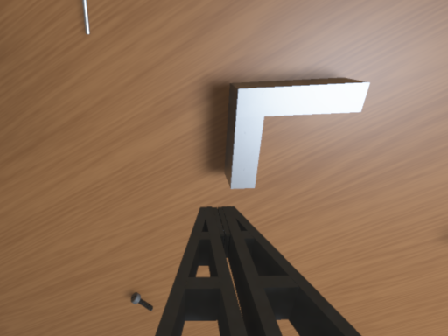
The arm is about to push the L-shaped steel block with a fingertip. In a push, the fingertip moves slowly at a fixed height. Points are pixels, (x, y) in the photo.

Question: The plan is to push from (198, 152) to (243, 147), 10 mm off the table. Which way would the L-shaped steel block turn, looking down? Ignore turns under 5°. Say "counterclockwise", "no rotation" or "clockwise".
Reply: counterclockwise
